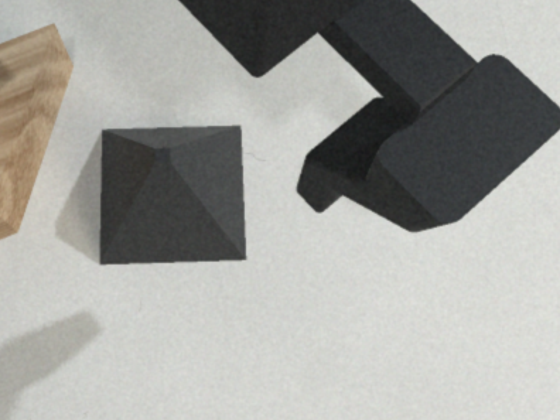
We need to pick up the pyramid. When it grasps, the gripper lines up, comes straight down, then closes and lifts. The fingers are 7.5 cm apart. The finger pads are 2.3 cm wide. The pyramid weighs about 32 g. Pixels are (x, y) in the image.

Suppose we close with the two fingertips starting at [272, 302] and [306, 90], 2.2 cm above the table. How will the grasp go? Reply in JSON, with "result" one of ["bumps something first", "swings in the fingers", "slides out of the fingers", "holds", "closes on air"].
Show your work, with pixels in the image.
Way in: clear.
Between the pads: nothing. They close 1.6 cm to the side of it.
Answer: {"result": "closes on air"}
